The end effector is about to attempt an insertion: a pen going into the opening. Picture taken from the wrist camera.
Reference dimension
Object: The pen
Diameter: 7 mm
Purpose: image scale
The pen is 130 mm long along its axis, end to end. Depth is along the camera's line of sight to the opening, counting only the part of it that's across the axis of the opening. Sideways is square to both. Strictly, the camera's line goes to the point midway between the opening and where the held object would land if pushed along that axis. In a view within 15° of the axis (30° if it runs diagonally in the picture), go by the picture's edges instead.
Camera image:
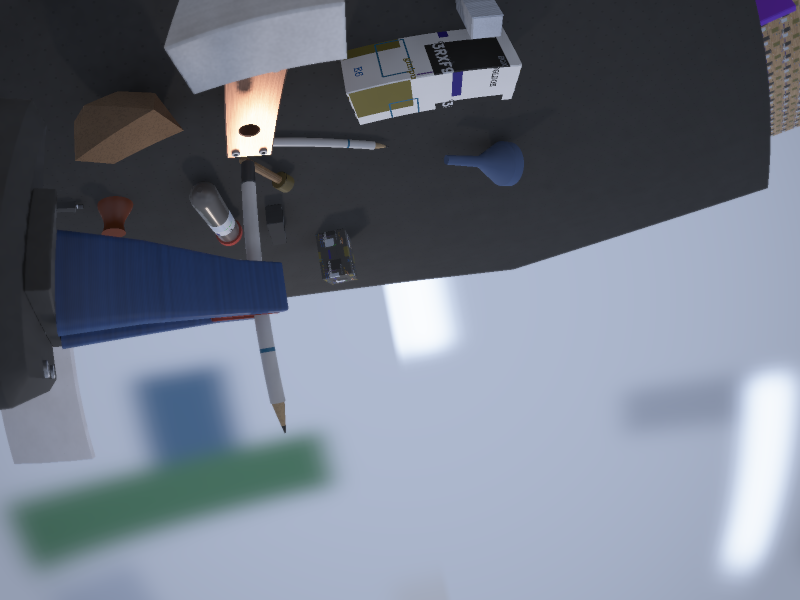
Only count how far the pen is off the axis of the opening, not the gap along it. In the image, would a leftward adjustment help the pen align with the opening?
No
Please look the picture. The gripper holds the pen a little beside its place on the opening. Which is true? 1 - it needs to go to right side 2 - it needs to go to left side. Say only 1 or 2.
1
